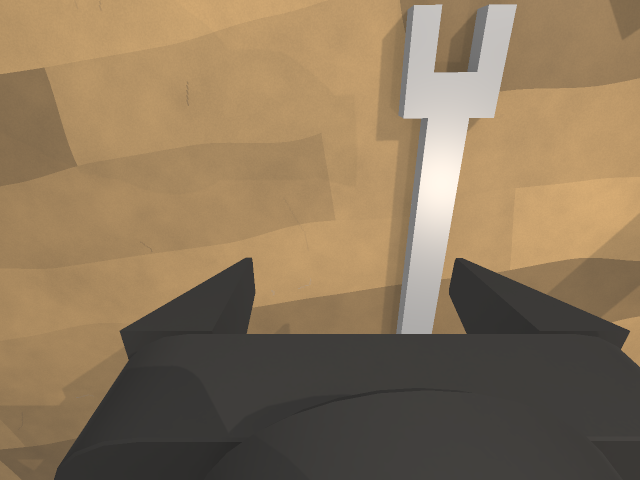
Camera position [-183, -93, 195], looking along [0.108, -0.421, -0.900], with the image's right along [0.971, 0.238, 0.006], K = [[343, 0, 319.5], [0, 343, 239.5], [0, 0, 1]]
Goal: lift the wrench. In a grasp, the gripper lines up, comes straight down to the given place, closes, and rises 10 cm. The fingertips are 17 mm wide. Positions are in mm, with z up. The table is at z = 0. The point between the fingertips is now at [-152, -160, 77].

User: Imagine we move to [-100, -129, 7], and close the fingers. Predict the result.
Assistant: It's held firmly, and lifts cleanly.

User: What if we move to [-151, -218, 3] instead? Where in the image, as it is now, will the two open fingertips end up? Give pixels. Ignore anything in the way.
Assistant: [261, 288] and [379, 288]

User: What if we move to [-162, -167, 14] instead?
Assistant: [253, 222] and [391, 223]

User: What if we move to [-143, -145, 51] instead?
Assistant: [290, 220] and [464, 220]

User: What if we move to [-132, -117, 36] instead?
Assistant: [327, 159] and [498, 160]
